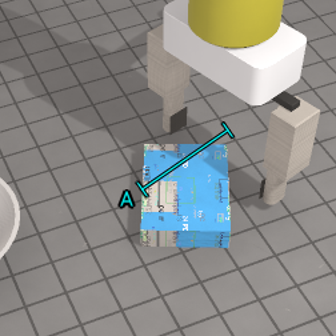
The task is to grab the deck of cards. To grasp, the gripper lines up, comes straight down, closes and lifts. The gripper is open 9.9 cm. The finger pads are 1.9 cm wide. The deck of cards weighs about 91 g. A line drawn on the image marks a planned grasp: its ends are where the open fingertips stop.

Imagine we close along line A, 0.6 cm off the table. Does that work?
No.
